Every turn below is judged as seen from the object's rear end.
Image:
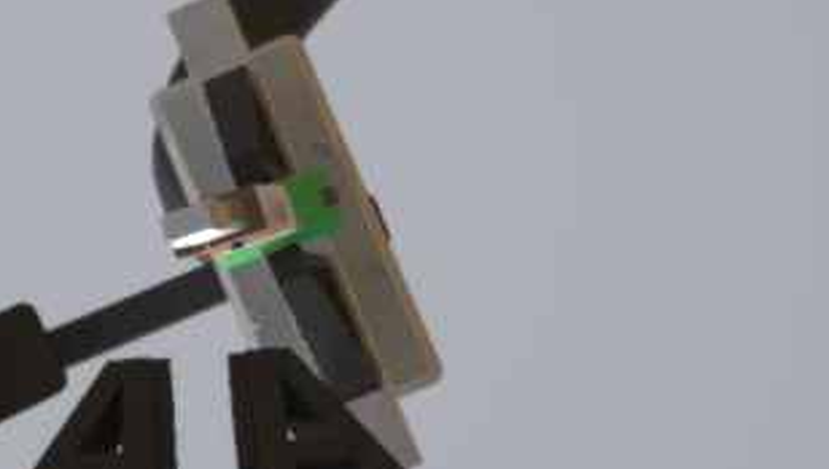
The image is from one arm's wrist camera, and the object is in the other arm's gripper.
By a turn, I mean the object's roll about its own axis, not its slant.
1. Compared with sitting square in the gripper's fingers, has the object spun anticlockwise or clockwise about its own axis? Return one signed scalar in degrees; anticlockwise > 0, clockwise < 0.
+4
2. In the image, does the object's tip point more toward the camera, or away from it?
toward
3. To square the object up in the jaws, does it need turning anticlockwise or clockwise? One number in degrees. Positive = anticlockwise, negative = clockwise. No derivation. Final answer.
-4
